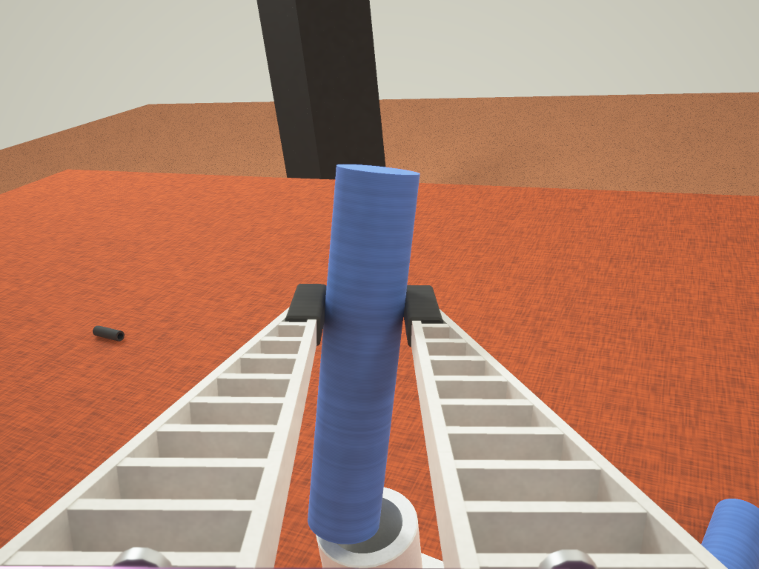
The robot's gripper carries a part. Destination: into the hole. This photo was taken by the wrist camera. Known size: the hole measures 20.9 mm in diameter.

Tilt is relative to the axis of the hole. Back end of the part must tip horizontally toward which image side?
Left

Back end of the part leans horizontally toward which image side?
Right

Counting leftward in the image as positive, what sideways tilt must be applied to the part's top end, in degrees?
13°

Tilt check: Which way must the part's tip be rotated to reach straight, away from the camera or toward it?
The tip must be rotated 10° away from the camera.

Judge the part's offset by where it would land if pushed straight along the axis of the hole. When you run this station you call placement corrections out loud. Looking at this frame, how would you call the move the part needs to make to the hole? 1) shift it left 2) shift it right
2

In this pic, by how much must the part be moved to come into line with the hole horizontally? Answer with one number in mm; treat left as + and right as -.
-6.3 mm

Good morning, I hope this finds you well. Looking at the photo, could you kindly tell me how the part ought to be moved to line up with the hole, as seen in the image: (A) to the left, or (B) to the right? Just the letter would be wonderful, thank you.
B
